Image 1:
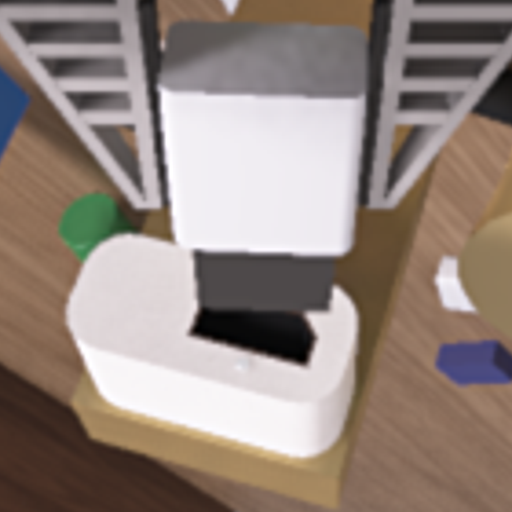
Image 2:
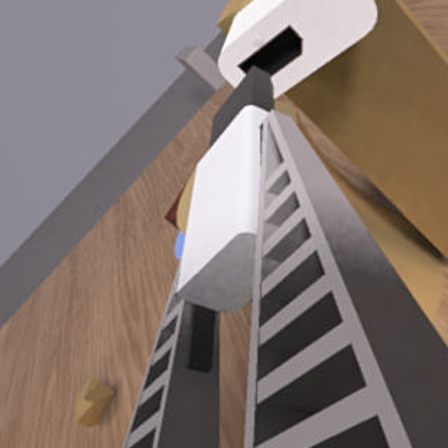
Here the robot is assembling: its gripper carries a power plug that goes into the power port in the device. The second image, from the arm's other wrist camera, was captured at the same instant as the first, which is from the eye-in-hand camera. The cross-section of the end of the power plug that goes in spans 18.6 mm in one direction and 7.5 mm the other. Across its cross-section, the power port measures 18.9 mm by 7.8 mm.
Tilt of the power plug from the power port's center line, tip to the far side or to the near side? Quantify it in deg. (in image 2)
near side, 5°
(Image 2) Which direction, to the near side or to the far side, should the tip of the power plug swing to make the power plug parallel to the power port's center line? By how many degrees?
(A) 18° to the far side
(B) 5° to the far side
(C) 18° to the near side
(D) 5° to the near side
B
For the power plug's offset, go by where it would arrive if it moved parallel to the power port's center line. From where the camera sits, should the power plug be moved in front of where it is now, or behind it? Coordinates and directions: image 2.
in front
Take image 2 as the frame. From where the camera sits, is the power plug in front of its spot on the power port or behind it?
behind
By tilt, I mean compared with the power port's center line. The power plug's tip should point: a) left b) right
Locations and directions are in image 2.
b
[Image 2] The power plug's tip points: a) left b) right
a
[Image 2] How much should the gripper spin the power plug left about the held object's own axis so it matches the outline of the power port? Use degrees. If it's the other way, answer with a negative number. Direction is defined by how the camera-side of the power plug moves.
-15
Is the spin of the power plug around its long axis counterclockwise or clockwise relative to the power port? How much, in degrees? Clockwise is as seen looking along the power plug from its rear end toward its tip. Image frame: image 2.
counterclockwise, 15°
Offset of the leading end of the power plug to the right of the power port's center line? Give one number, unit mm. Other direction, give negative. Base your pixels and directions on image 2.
-5
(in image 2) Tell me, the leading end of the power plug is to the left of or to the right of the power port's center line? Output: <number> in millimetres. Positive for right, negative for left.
-5
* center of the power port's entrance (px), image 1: (255, 327)
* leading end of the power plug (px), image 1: (265, 289)
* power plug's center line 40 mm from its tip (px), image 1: (264, 85)
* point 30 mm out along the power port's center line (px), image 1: (242, 234)
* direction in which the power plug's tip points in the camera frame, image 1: [0.00, 0.59, 0.81]
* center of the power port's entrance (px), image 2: (273, 57)
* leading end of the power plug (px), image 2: (245, 98)
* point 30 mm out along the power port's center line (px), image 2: (262, 119)
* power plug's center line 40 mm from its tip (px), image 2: (237, 252)
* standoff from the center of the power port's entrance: 21 mm
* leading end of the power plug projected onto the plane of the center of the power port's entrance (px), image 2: (255, 56)
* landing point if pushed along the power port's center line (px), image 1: (272, 350)
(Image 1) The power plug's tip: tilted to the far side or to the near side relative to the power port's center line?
near side
